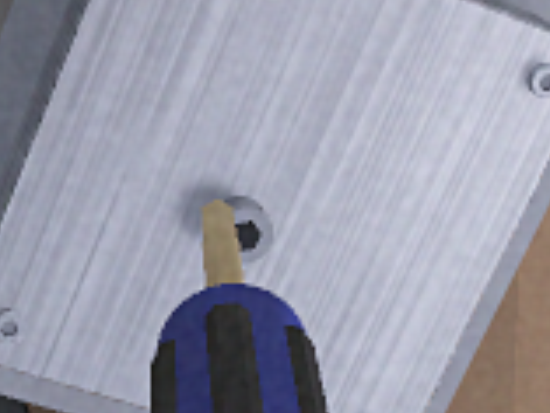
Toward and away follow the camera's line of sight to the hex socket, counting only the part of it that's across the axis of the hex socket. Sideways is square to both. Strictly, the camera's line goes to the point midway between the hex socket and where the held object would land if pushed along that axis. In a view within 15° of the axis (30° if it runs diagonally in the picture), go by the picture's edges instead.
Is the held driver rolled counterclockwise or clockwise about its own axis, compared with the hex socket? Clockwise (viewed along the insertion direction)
Counterclockwise
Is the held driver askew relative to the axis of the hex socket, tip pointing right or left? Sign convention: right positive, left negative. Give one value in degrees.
7
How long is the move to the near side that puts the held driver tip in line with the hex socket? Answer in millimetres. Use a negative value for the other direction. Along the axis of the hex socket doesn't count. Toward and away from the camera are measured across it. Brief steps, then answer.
Tip at (217, 215), hex socket at (244, 236)
Gap along the axis ≈ 17.2 mm
Pushed straight in, it lands at (182, 158)
Its miss has a component of 99.3 px to the near side
Scale that way ≈ 8.15 px/mm
Offset = 99.3 / 8.15 = 12.2 mm
=> -12.2
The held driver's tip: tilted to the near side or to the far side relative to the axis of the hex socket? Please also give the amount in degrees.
10° to the far side
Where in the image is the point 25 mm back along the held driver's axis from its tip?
(225, 293)
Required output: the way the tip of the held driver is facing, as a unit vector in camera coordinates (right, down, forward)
[0.00, -0.40, 0.92]
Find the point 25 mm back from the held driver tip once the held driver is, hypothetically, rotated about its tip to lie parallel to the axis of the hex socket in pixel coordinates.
(276, 312)
